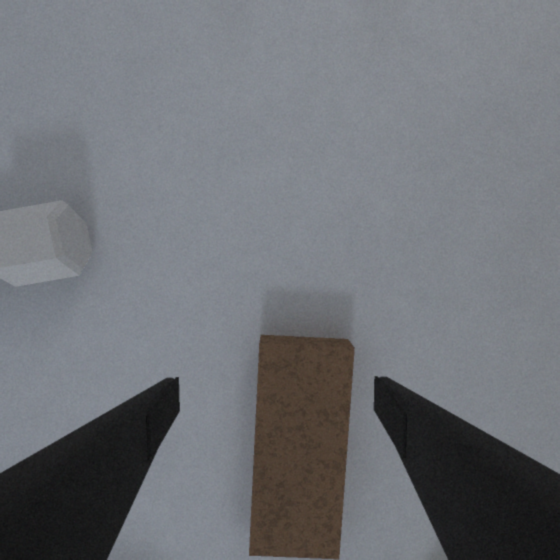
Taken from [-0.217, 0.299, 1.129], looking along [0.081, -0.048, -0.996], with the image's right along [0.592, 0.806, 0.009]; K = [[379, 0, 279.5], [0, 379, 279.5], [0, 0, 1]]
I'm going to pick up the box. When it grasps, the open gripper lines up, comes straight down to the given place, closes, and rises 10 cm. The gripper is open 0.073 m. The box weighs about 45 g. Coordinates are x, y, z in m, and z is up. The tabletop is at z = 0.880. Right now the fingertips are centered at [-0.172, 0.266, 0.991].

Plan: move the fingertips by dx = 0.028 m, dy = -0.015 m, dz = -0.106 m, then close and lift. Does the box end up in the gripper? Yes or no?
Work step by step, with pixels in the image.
Open fingertips: [228, 376] and [338, 376]
Their height above the table: 0.005 m
Way in: a finger hits the box at [344, 395].
Answer: No

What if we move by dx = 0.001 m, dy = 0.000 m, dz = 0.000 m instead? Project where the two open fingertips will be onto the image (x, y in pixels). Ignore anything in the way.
[181, 396] and [375, 395]

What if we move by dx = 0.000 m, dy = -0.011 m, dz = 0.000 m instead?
[155, 411] and [349, 410]

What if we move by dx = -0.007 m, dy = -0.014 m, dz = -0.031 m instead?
[162, 373] and [322, 372]

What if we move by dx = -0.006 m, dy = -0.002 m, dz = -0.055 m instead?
[196, 344] and [337, 344]
